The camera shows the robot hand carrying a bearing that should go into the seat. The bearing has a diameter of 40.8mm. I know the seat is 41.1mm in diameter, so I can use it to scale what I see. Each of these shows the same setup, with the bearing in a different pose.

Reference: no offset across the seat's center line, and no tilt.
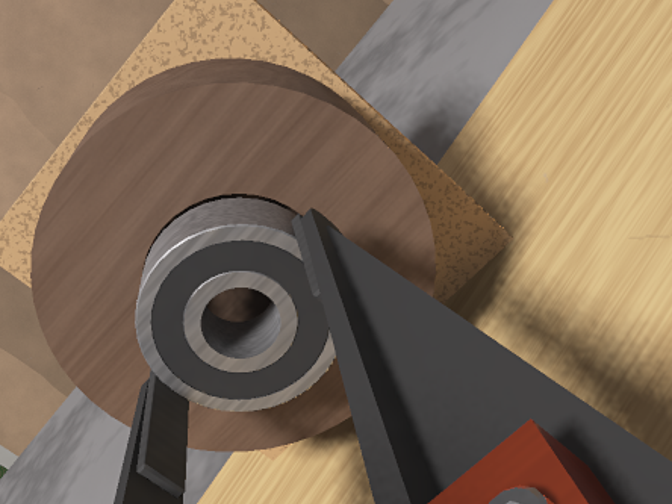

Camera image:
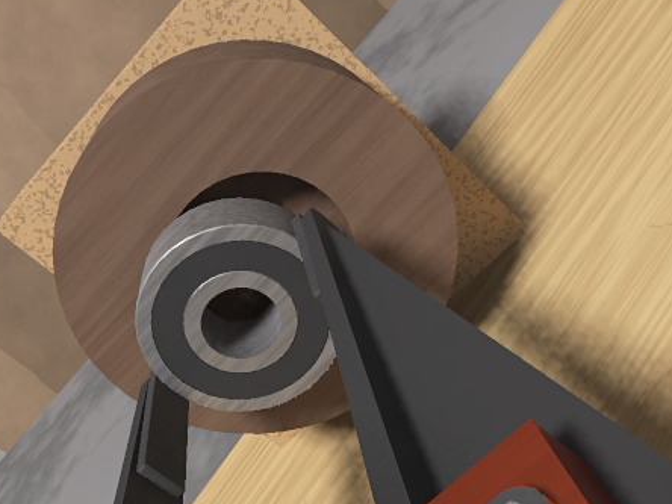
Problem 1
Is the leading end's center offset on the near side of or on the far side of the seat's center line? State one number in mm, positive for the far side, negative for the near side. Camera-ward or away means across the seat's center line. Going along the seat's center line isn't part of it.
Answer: +3.4
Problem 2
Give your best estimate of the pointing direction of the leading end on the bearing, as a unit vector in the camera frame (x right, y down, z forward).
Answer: [0.00, -0.39, 0.92]

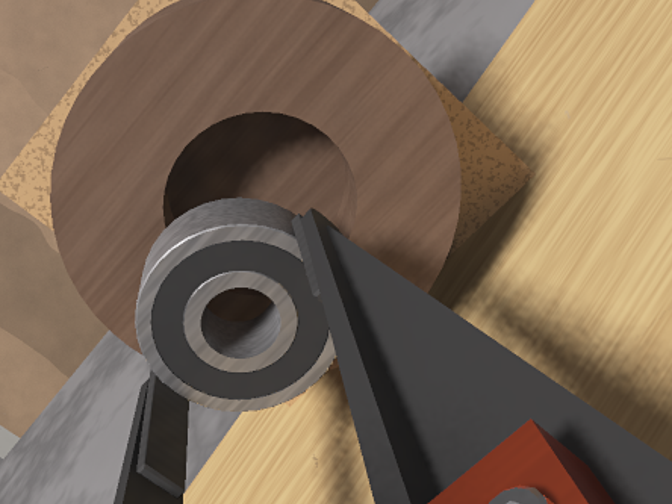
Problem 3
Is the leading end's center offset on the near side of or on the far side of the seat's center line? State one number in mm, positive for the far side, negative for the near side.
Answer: +15.1
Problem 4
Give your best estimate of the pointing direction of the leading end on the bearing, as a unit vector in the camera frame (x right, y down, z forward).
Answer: [0.00, -0.39, 0.92]
